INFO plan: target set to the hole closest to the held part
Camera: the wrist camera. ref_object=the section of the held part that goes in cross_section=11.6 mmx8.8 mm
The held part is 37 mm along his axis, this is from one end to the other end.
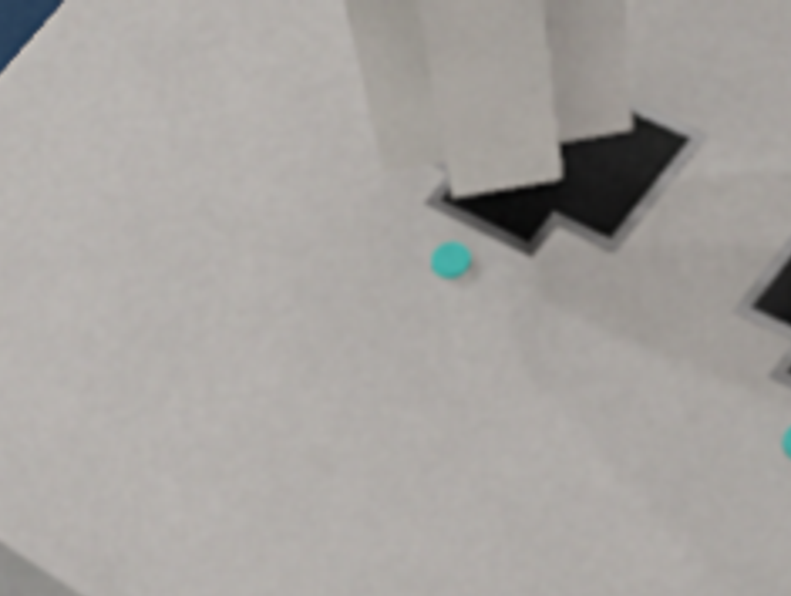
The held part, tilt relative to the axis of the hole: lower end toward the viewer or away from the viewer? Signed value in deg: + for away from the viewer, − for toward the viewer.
-3
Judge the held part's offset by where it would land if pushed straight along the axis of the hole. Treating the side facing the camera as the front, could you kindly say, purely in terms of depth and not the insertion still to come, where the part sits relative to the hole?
In front of it
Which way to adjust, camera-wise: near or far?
Far.
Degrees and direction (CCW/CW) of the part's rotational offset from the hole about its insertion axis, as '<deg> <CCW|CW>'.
37 CCW
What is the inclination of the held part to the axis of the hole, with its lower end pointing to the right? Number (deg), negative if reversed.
5
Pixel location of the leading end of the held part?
(502, 102)
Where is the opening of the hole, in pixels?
(549, 141)
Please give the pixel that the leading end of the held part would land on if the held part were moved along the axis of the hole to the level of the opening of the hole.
(504, 170)
